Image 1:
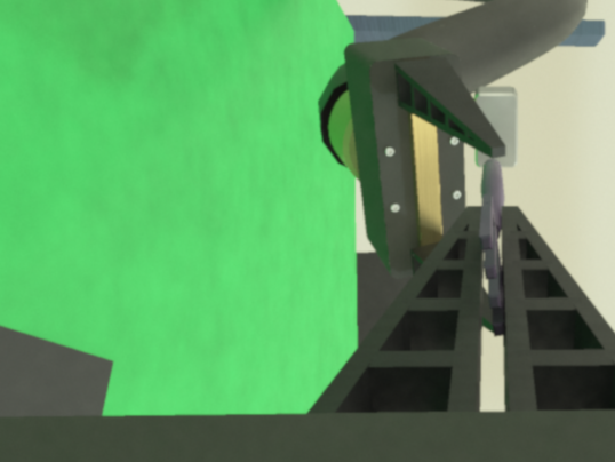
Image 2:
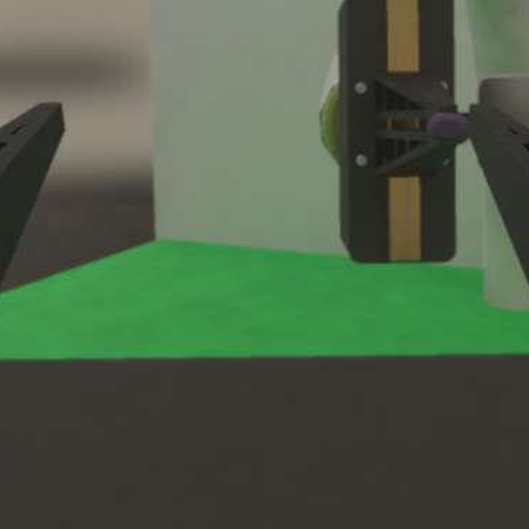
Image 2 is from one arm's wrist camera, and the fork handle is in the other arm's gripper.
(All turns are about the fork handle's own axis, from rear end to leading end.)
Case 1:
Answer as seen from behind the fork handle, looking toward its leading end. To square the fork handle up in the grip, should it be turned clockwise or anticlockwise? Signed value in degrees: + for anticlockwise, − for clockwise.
-7.9
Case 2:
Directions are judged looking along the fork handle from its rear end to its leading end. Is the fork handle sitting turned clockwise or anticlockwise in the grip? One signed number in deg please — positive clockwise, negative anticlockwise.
-7.9
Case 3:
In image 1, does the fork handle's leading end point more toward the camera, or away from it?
Away
